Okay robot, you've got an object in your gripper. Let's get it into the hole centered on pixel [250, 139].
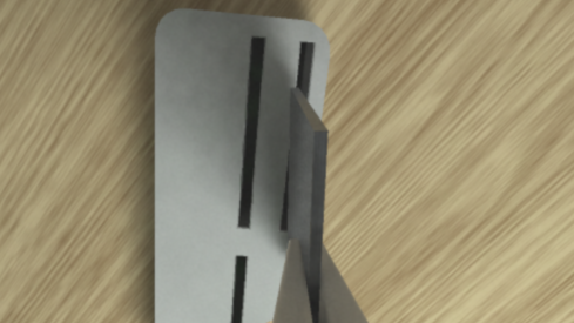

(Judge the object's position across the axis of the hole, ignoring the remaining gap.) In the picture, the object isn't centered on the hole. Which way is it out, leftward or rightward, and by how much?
Rightward, 15.9 mm
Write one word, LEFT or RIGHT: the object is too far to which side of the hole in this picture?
RIGHT
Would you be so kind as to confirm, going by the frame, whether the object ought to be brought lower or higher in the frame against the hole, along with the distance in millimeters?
Higher, 15.3 mm
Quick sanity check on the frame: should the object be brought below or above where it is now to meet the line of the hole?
Above
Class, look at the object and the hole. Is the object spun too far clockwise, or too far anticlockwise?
anticlockwise
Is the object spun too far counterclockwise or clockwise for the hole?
Counterclockwise
